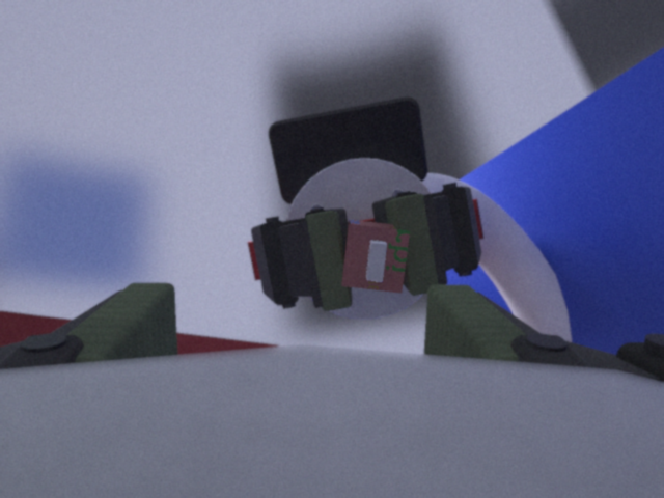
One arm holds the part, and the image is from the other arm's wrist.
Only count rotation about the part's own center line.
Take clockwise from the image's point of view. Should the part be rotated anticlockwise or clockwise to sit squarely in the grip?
Anticlockwise
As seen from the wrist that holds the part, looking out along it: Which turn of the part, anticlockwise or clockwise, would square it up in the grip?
Clockwise
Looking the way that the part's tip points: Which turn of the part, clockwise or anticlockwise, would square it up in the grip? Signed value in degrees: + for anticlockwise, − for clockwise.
-17.2
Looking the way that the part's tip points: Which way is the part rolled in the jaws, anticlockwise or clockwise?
Anticlockwise
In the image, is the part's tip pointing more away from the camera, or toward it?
Toward
